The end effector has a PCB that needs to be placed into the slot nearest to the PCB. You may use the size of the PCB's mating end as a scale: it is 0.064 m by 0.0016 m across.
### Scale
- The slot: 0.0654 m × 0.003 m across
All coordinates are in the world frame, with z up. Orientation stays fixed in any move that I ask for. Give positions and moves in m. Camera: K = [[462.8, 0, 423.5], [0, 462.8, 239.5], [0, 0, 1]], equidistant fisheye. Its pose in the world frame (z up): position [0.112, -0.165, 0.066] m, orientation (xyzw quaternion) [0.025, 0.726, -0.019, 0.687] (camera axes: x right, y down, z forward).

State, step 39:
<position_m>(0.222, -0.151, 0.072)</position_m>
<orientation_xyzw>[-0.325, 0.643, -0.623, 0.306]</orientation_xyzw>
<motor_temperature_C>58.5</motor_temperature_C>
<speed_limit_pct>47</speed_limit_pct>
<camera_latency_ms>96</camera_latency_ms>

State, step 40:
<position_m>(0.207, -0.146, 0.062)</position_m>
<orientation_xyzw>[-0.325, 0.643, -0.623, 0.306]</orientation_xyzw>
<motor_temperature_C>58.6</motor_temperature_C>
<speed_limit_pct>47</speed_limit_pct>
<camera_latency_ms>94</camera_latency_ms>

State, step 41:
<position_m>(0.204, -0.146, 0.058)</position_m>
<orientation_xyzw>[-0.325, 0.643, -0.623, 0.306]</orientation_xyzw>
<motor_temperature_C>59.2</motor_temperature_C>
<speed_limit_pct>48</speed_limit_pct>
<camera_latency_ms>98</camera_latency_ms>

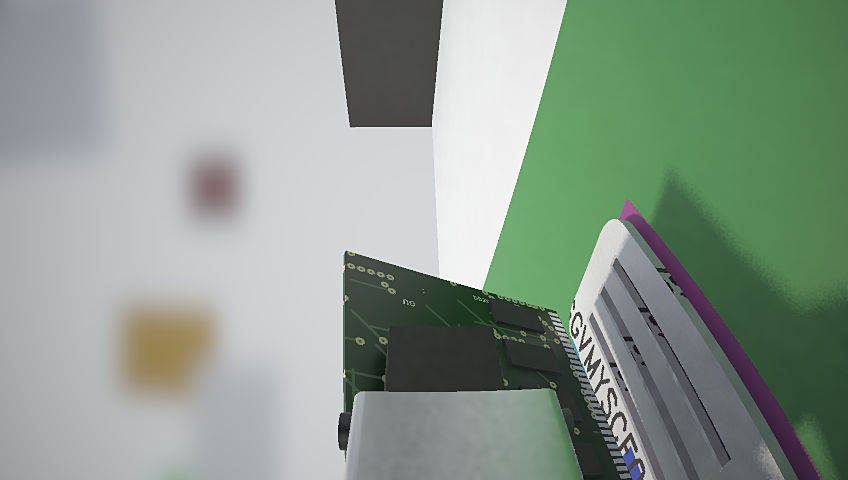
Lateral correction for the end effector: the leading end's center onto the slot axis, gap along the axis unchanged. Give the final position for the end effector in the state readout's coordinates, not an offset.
(0.204, -0.146, 0.058)
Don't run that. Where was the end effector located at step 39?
(0.222, -0.151, 0.072)
